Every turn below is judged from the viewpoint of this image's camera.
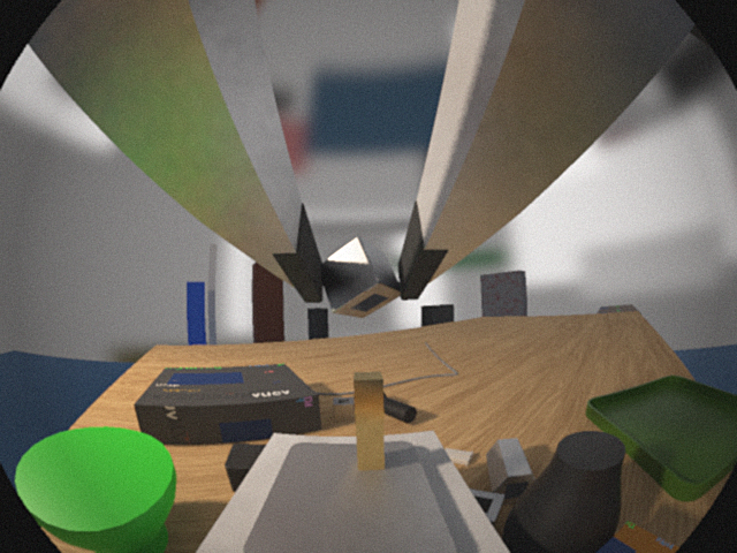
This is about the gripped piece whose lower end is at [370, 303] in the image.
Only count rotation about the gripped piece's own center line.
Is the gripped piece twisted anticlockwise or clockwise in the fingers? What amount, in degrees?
anticlockwise, 34°
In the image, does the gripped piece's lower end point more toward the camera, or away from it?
toward
